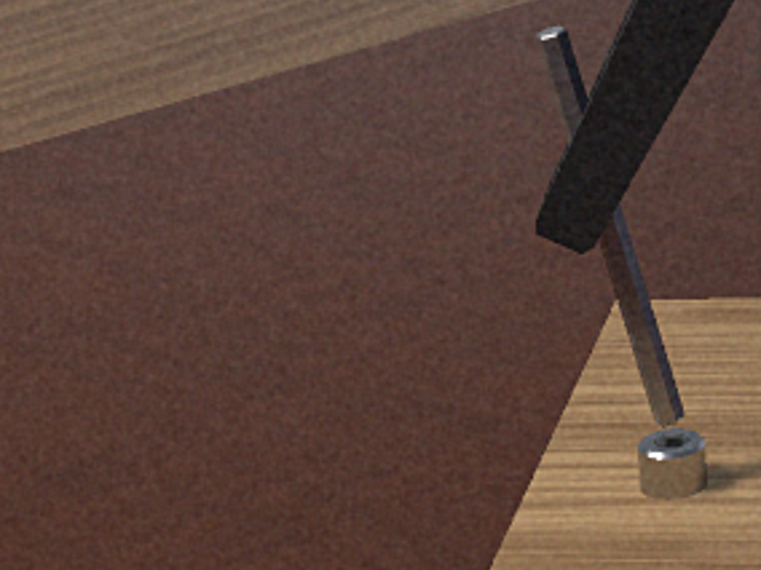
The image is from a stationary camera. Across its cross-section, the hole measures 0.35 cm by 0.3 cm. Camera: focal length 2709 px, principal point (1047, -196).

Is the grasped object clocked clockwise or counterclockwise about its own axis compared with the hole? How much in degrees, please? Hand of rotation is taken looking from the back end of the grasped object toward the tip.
Hard to tell from this view: somewhere between 30° clockwise and 10° counterclockwise. I'd look again from closer, or from another side.

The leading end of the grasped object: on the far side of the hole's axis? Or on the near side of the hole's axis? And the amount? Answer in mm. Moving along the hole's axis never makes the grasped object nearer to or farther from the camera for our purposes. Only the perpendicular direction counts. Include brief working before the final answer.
Tip at (670, 419), hole at (671, 440)
Gap along the axis ≈ 2.3 mm
Pushed straight in, it lands at (671, 441)
Its miss has a component of 0.4 px to the near side
Scale that way ≈ 4.03 px/mm
Offset = 0.4 / 4.03 = 0.1 mm
So: 0.1 mm to the near side

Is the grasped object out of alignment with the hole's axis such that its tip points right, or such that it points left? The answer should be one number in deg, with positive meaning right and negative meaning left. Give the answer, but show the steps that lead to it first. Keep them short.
Tip at (670, 419)
30 mm back along its center line: (587, 151)
If it were straight, that would be at (656, 136)
The difference has a component of 69.9 px left
At about 10.24 px/mm, that's 69.9 / 10.24 = 6.8 mm
Its back end leans asin(6.8 / 30) = 13° that way, so its tip points right
So: 13

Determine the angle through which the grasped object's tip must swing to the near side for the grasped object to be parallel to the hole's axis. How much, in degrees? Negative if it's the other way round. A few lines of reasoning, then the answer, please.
If it were straight, the grasped object would be seen about 67° from end-on
It's seen about 66° from end-on
Its back end leans 67 - 66 = 1° to the near side, so its tip points to the far side
So: 1
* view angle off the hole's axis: 66°
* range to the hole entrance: 28.5 cm
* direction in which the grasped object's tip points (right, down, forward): [0.24, 0.94, 0.25]
